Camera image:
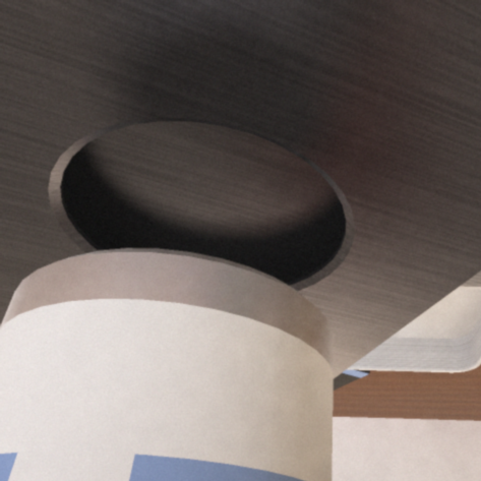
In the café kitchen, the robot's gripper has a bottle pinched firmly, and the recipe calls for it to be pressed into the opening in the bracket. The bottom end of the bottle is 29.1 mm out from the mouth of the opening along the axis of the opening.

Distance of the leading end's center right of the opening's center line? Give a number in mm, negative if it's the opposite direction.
-1.2

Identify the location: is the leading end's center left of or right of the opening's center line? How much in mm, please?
Left, 1.2 mm
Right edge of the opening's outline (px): (339, 254)
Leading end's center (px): (183, 326)

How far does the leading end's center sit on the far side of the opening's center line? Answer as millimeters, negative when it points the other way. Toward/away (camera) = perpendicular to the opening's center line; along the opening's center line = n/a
-8.8

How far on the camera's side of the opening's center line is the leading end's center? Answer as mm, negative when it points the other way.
8.8
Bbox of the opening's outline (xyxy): [59, 126, 345, 297]
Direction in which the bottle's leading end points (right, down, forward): [0.02, -0.82, 0.57]
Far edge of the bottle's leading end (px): (175, 374)
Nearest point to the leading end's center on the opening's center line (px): (186, 345)
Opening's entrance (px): (207, 230)

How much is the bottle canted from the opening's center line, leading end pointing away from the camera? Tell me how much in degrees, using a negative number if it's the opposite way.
0
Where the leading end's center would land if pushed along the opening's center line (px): (206, 207)
